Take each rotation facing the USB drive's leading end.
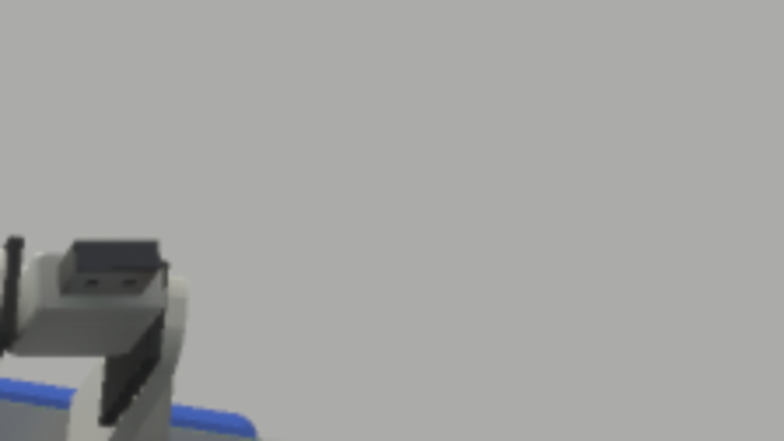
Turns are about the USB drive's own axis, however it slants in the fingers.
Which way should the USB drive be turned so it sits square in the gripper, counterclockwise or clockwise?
Clockwise
